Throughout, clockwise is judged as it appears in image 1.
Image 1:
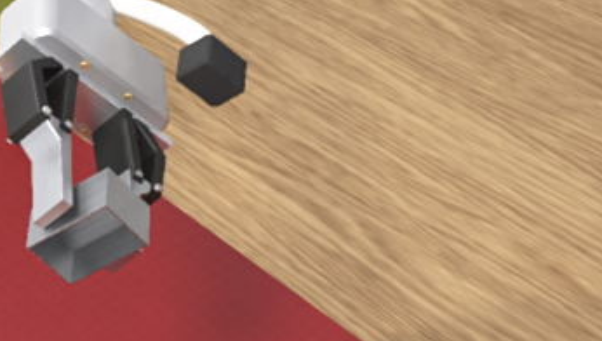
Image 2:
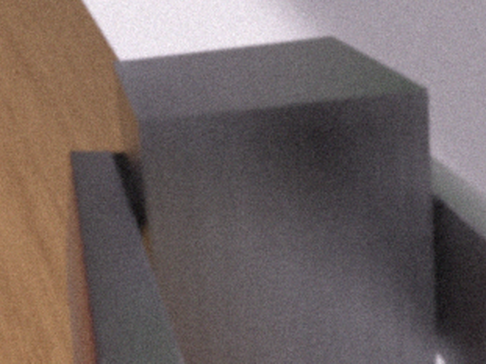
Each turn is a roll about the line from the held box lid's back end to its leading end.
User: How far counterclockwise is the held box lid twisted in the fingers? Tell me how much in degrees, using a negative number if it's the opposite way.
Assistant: -8

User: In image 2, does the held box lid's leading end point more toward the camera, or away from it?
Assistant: away
